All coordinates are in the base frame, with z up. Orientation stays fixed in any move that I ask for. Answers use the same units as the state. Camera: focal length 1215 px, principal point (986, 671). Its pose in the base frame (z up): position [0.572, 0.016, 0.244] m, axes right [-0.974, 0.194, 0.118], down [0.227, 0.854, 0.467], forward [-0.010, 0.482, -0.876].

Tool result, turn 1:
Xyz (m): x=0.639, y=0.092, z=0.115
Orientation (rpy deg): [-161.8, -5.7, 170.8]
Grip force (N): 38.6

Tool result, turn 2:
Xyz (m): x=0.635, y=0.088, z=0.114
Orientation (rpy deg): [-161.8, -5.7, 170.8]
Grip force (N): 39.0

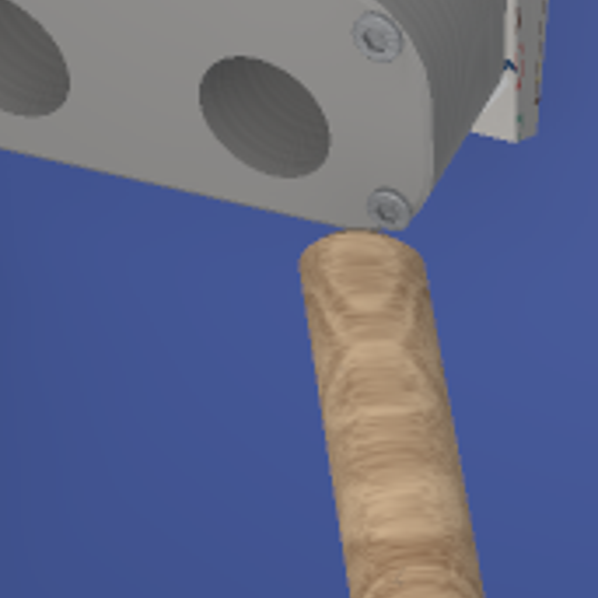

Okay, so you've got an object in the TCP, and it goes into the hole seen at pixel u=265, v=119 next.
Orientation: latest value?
[-161.8, -5.7, 170.8]
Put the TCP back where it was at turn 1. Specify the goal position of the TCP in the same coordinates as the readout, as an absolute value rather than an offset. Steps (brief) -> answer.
Now at x=0.635, y=0.088, z=0.114
Move by x=0.004, y=0.004, z=0.001
x: 0.635 + 0.004 = 0.639
y: 0.088 + 0.004 = 0.092
z: 0.114 + 0.001 = 0.115
So: x=0.639, y=0.092, z=0.115
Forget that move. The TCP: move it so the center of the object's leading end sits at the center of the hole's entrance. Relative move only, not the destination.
x=0.006, y=-0.018, z=-0.005
